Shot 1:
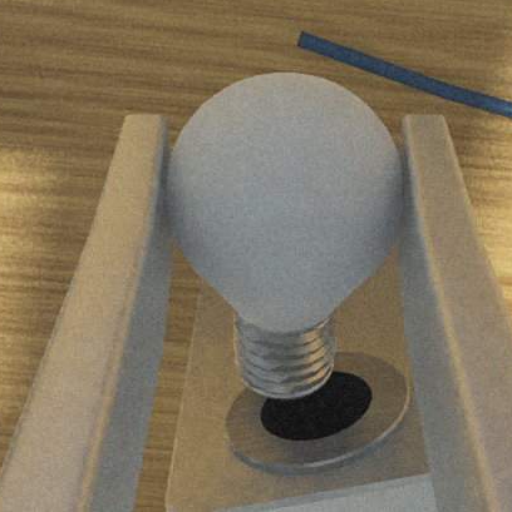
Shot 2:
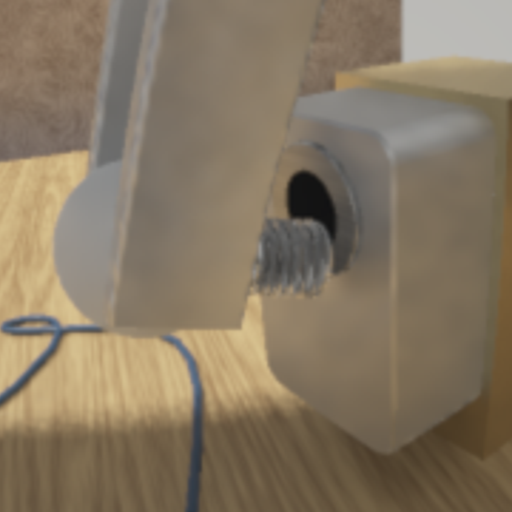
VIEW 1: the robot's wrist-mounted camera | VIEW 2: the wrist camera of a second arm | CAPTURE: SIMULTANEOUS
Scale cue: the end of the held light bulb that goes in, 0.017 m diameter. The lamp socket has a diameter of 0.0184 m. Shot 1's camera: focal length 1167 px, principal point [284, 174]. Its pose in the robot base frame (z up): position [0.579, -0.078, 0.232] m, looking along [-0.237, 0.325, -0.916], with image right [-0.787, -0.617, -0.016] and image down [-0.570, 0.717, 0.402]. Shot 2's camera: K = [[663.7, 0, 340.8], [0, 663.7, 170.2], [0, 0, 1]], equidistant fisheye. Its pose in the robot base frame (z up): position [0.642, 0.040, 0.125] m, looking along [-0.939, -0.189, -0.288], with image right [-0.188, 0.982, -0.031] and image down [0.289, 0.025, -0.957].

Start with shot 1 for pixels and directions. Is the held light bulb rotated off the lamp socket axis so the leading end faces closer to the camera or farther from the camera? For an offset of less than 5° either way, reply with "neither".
Farther
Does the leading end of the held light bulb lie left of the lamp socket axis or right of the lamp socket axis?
Left
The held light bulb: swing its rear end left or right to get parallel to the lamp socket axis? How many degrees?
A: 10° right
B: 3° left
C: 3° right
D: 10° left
D
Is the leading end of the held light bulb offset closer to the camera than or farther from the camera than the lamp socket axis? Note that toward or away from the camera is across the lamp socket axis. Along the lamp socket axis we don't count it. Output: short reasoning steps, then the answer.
Shot 1: leading end at [284, 363], lamp socket at [315, 404]
Shot 2: leading end at [314, 259], lamp socket at [310, 210]
Let g be the gap along the axis, d the offset away from shot 1's camera, and s the offset to the right in shot 1
s ≈ -3.2 mm
In shot 1 it looks 7.9 mm out along the axis: 0.83 g + 0.56 d + 0.01 s = 7.9
In shot 2 it looks 10.3 mm across the axis (down is positive): 0.96 d - 0.27 s = 10.3
Solving: g = 2.9 mm, d = 9.8 mm
=> Farther
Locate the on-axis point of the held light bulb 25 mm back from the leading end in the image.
[284, 255]
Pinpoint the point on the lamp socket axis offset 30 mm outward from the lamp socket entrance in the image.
[272, 242]
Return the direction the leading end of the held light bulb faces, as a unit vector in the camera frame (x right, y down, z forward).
[0.00, 0.77, 0.64]
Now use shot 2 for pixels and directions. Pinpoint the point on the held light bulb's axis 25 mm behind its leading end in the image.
[204, 252]
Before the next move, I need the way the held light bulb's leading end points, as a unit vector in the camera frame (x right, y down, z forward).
[0.86, 0.11, 0.49]
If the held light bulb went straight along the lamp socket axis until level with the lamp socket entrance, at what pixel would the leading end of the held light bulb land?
[325, 255]
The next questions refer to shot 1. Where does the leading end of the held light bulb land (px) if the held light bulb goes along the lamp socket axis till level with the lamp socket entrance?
[288, 377]
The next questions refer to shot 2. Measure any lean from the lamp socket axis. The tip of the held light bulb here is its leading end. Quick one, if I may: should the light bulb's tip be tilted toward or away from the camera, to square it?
Away
